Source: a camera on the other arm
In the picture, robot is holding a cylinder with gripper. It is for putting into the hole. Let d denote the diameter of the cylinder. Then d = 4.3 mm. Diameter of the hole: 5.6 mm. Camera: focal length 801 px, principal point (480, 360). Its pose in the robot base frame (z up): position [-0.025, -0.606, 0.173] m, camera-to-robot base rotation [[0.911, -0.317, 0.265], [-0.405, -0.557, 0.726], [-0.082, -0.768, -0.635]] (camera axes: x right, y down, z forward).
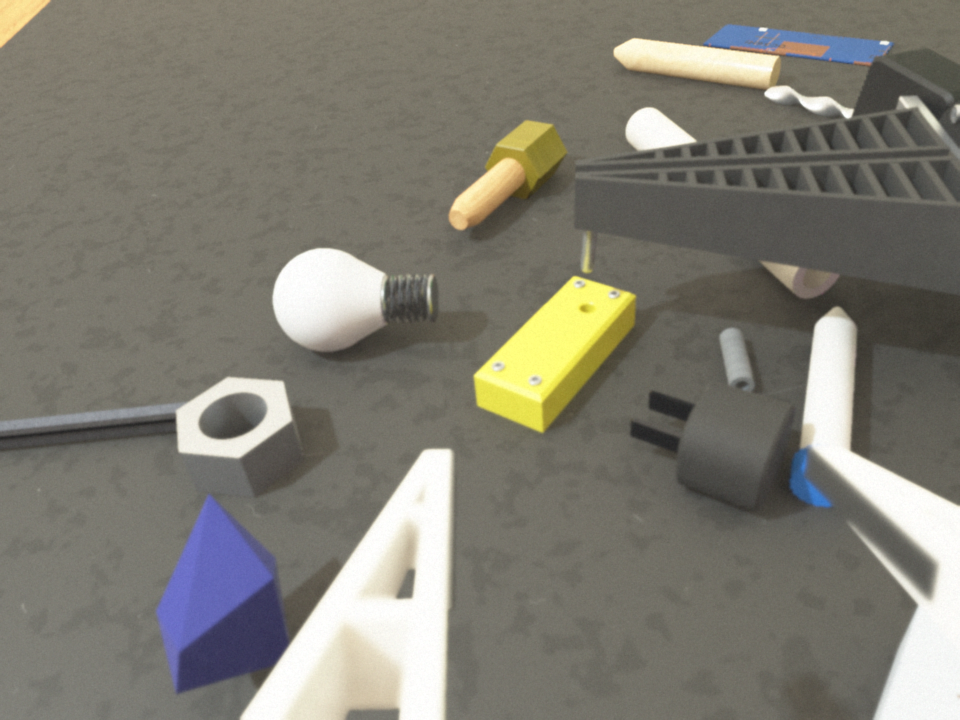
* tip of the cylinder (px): (586, 271)
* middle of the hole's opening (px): (587, 307)
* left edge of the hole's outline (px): (579, 307)
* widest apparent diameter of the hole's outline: 17 px
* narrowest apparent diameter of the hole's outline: 10 px
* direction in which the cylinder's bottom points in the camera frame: [0.00, 0.79, 0.62]
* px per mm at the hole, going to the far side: 1.8
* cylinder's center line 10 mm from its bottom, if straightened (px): (586, 245)
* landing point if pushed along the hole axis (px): (586, 302)

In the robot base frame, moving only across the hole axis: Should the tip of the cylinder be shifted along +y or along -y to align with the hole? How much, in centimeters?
0.26 cm -y

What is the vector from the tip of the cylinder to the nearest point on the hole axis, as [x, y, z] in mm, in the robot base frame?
[-1.1, -2.6, 0.0]

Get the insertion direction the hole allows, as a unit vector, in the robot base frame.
[0.00, 0.00, -1.00]

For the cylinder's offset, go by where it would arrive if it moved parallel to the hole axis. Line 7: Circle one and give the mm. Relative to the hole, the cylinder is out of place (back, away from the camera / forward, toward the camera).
Back, away from the camera, 2.8 mm

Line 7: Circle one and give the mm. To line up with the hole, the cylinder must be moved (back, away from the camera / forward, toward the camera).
Forward, toward the camera, 2.8 mm
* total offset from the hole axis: 0.28 cm
